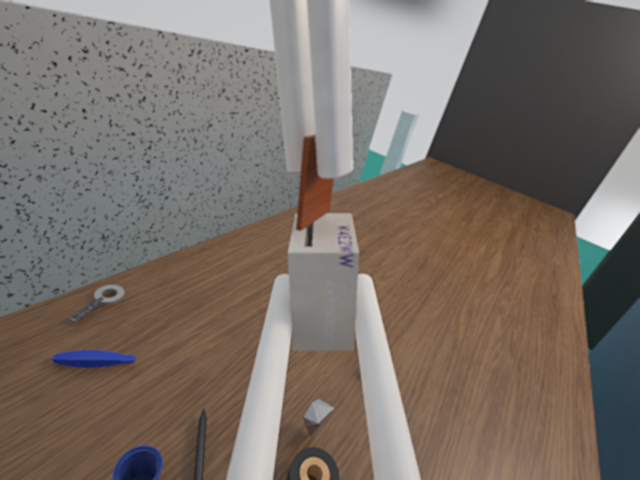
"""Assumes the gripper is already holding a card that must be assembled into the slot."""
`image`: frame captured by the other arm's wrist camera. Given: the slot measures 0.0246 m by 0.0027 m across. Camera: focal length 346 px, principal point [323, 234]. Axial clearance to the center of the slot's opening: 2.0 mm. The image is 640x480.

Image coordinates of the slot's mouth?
[309, 231]
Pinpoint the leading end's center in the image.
[313, 220]
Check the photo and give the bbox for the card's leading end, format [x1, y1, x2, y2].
[295, 210, 329, 231]
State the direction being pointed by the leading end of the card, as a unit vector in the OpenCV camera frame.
[-0.11, 0.90, 0.42]
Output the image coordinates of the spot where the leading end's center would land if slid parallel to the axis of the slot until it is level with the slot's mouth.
[313, 225]
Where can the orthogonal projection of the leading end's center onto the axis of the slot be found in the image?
[309, 226]
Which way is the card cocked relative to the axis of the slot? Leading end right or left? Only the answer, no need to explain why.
Left
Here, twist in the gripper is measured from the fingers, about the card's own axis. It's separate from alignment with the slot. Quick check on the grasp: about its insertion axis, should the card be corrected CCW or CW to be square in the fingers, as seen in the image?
CW
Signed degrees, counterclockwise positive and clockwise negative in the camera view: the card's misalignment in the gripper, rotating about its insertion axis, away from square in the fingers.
12°
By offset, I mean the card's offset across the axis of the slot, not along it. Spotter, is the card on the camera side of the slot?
No
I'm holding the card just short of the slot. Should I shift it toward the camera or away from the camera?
I should shift it toward the camera.
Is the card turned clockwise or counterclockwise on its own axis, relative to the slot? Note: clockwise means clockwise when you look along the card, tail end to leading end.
Clockwise
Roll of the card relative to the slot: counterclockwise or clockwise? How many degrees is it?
Clockwise, 26 degrees
